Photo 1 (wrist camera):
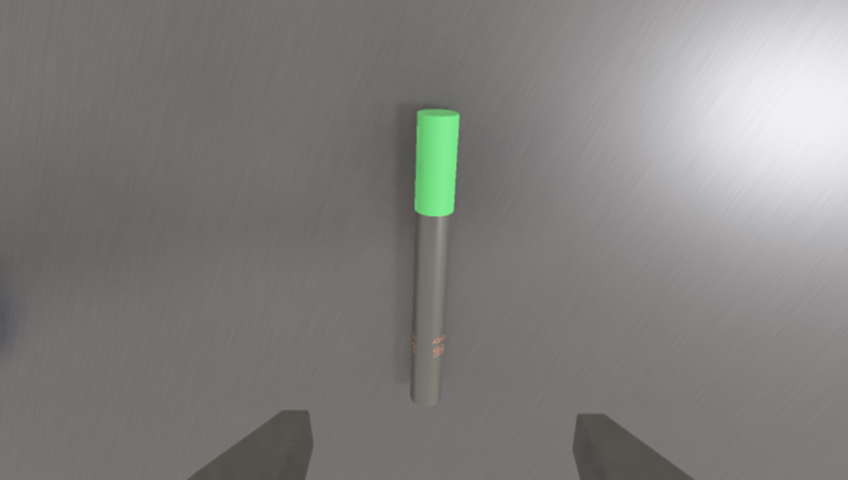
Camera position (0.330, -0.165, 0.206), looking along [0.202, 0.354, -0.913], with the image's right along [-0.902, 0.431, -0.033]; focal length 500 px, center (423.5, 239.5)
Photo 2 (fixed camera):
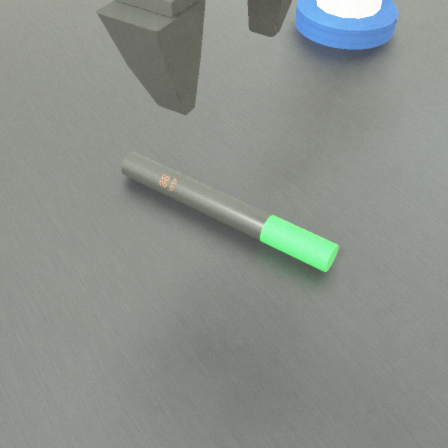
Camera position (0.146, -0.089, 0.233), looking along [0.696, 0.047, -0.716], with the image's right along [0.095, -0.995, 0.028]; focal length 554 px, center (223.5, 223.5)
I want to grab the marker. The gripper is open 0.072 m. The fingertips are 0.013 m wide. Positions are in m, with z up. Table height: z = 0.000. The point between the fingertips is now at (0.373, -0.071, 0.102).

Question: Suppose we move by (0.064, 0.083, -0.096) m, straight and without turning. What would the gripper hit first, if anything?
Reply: Nothing
